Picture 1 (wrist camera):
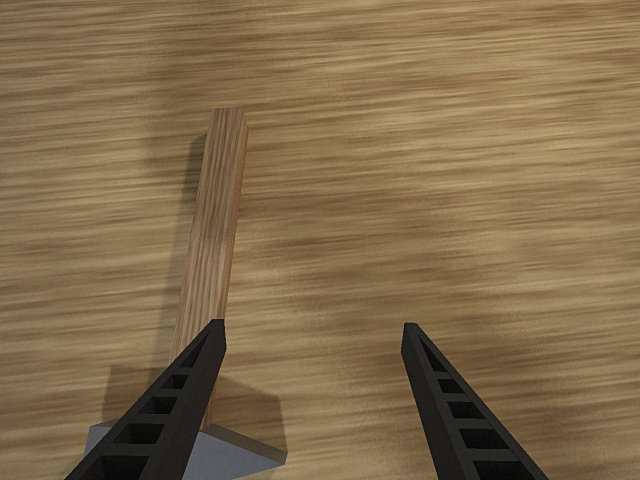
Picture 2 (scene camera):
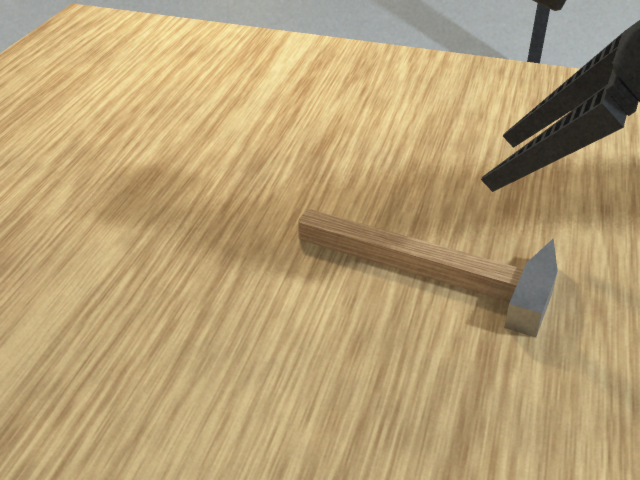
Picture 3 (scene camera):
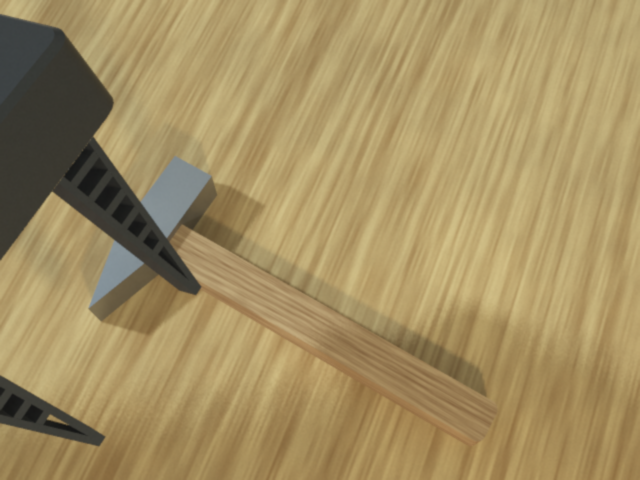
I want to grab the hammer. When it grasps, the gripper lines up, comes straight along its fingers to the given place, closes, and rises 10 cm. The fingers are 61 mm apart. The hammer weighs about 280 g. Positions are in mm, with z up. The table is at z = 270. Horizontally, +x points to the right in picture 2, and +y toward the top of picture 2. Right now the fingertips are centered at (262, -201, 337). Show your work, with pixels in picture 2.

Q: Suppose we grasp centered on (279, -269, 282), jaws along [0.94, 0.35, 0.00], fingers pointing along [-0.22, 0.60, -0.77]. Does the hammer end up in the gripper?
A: Open fingertips: (490, 291) and (566, 272)
Their height above the table: 12 mm
Way in: clear.
The fingers overlap it by 18 mm from their tips.
They meet a corner or a slope.
That's too steep for friction to hold.
Answer: No
